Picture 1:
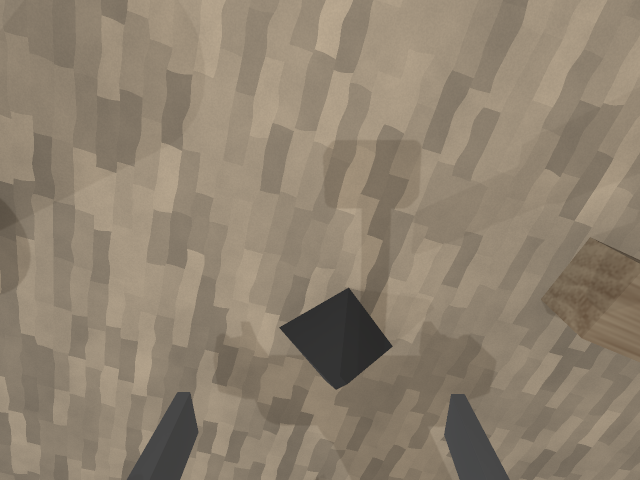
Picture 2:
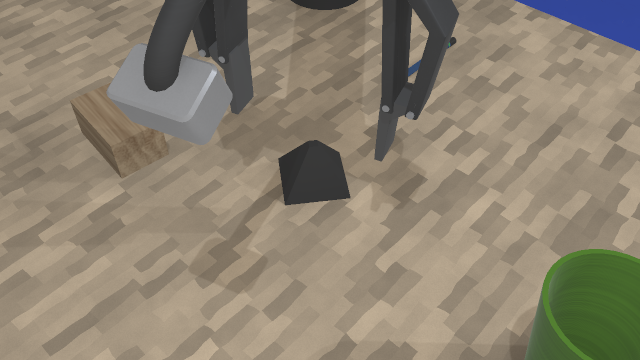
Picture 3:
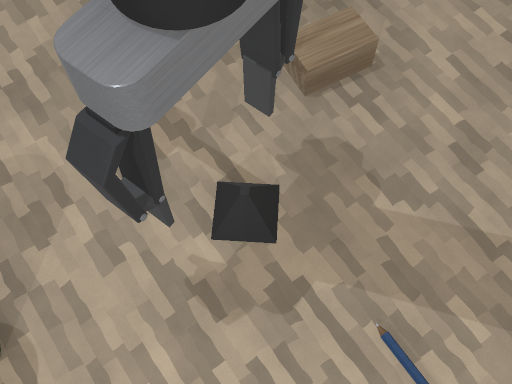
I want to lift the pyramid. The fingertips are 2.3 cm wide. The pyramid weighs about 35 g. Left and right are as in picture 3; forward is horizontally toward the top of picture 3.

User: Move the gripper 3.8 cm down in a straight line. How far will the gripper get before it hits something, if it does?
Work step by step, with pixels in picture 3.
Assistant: Path of the gripper's tip: (211, 158) to (215, 183)
Height above the table: 7.6 cm to 3.8 cm
Nothing is in the way.
Answer: All the way
